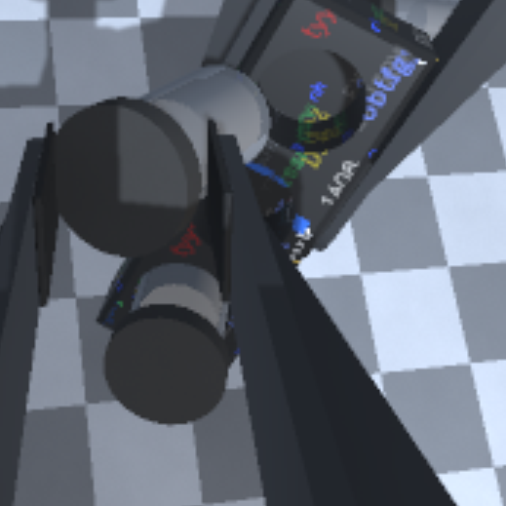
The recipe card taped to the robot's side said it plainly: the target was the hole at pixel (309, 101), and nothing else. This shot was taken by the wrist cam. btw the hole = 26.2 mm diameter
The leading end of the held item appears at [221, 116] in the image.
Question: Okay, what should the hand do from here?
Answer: Tilt the held item's back end 17 degrees right and 3 degrees away from the camera, pivoting on its tip. Shift the held item 19.6 mm right and 3.2 mm towards the camera. Then push it straight in.
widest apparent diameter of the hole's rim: 114 px
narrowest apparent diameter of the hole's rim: 105 px
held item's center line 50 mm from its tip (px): [118, 179]
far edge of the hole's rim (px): [301, 152]
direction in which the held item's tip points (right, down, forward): [0.47, -0.23, 0.85]
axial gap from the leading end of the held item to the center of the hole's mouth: 9.7 mm
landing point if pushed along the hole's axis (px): [224, 102]
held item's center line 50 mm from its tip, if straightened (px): [195, 208]
